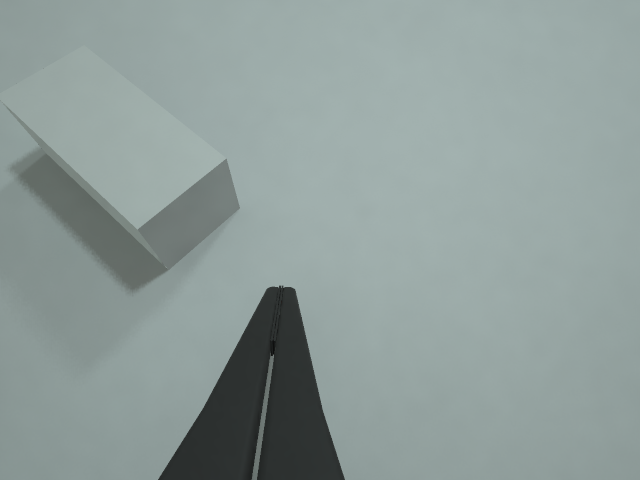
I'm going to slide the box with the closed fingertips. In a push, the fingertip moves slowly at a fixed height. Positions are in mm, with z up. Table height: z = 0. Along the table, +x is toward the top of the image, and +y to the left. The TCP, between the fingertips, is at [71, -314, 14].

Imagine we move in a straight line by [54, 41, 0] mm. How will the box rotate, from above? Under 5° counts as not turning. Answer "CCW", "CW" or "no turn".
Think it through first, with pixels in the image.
The push goes from [281, 292] to [189, 167].
In the image, it goes mostly up.
The center of mass is at [125, 155]. Projected to the push's height, it's at [128, 160].
The push's line passes right of the center of mass.
Pushing up, right of the center of mass, turns it counterclockwise.
Answer: CCW
